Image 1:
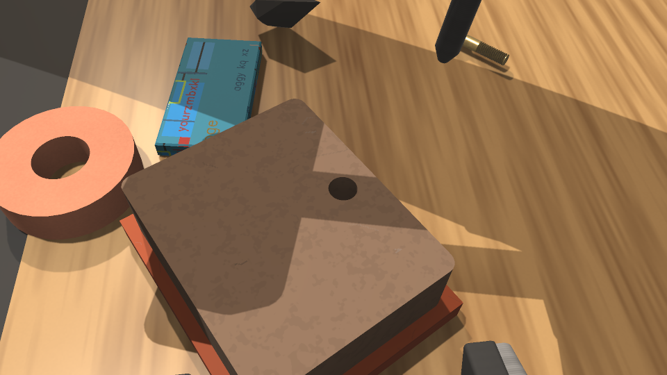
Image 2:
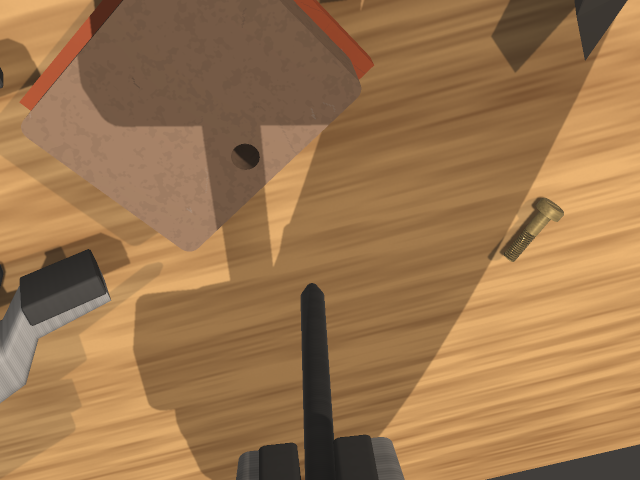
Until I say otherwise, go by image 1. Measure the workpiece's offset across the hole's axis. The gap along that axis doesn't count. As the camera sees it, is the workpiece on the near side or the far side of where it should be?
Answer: the far side

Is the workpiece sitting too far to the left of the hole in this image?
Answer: No

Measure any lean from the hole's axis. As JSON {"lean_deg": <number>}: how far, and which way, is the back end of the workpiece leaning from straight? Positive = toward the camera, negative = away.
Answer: {"lean_deg": 2}

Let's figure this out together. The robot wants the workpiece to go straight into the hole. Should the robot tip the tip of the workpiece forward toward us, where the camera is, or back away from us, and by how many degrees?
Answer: Forward toward us, 2 degrees.

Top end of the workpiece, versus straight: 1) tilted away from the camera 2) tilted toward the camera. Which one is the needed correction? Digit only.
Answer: 1

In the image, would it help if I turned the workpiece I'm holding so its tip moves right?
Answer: Yes

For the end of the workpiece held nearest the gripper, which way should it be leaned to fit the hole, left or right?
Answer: left
